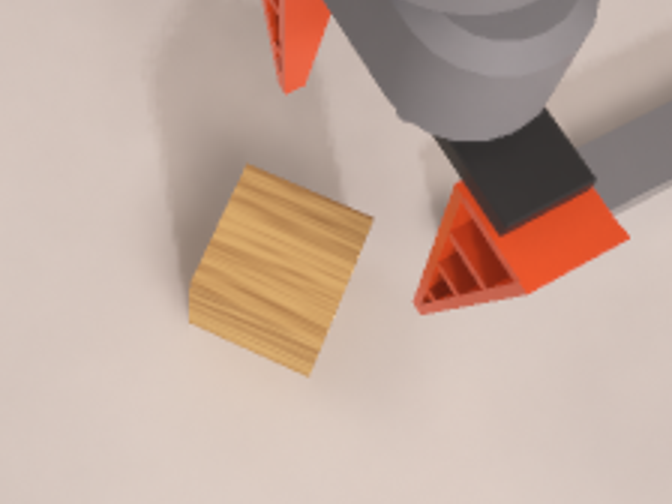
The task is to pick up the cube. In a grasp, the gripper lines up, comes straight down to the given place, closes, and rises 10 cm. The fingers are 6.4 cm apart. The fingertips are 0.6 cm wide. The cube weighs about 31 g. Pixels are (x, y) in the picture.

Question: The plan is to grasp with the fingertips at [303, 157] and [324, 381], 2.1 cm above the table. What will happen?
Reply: It's held firmly, and lifts cleanly.
